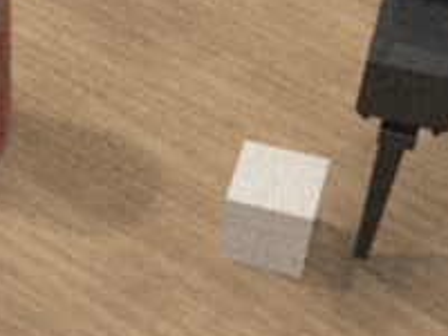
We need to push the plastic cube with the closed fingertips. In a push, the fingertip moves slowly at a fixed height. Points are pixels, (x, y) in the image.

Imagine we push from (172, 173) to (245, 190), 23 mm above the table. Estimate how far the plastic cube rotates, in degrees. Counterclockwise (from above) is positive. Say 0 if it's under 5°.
0
